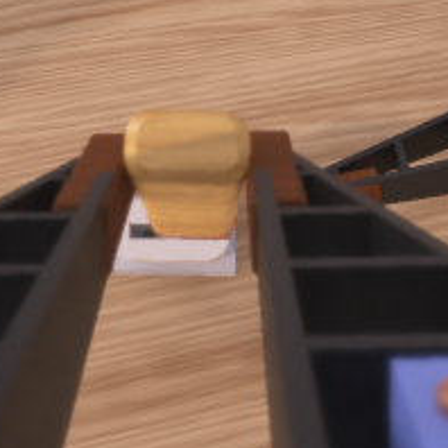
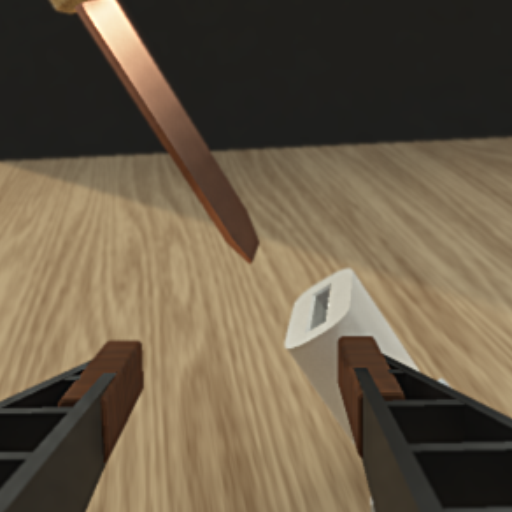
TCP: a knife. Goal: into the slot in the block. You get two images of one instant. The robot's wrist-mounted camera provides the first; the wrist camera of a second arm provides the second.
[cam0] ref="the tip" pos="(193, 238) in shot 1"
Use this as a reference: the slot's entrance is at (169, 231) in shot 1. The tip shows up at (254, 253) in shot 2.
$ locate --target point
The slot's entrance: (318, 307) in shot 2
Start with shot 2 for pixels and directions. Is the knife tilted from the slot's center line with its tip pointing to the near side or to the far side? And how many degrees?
3° to the far side
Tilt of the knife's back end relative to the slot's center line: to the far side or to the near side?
Near side
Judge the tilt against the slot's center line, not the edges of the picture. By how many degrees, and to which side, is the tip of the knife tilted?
2° to the left
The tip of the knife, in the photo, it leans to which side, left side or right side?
left
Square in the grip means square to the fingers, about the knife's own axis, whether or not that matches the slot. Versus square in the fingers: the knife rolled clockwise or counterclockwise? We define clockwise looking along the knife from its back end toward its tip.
Clockwise
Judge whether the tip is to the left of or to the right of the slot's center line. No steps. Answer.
Left
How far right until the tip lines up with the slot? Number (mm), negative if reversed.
5
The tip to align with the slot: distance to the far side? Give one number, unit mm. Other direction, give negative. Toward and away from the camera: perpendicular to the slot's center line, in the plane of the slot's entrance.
8
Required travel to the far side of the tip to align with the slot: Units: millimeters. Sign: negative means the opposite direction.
8
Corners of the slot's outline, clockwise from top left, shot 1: (131, 224), (207, 224), (207, 239), (130, 238)
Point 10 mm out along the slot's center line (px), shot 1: (167, 229)
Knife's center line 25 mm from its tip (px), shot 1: (192, 229)
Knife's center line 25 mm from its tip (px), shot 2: (198, 164)
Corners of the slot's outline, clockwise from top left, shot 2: (314, 293), (329, 285), (323, 321), (307, 331)
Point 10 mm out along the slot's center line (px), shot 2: (297, 275)
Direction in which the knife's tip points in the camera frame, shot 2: [0.52, 0.81, 0.27]
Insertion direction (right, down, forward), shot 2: [0.55, 0.80, 0.22]
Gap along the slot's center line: 22 mm
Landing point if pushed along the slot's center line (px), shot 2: (305, 326)
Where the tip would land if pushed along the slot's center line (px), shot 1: (196, 241)
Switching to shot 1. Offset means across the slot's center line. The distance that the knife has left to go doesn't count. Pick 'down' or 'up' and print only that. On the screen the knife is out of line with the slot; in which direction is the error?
down
